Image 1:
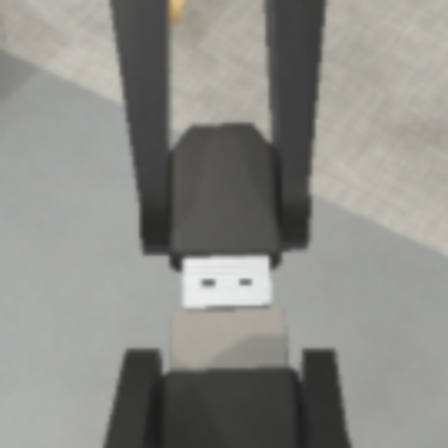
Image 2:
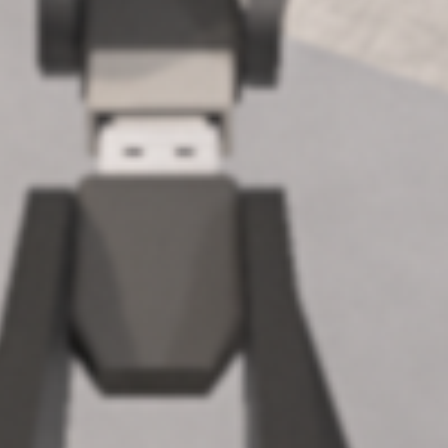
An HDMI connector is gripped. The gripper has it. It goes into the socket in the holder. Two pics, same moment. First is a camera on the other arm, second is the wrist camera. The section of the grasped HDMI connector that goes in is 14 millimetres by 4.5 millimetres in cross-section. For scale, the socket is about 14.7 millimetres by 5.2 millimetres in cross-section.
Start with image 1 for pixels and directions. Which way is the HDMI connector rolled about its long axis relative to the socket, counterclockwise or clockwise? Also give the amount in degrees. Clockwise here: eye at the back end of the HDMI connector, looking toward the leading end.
0 degrees
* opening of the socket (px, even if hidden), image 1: [227, 320]
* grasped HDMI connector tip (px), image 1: [227, 312]
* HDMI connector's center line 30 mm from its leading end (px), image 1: [222, 154]
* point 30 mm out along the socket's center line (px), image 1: [222, 161]
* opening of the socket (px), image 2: [159, 132]
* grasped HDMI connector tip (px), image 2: [159, 140]
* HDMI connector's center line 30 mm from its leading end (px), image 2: [155, 343]
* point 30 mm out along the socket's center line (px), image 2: [155, 332]
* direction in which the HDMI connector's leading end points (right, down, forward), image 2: [0.00, -0.57, 0.82]
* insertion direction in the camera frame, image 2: [0.00, -0.57, 0.82]
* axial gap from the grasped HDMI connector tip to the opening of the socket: 1.4 mm
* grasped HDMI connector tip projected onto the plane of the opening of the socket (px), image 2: [159, 132]
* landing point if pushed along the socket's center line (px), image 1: [227, 320]
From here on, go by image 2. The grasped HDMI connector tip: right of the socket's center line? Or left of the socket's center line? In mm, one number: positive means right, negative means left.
0.0
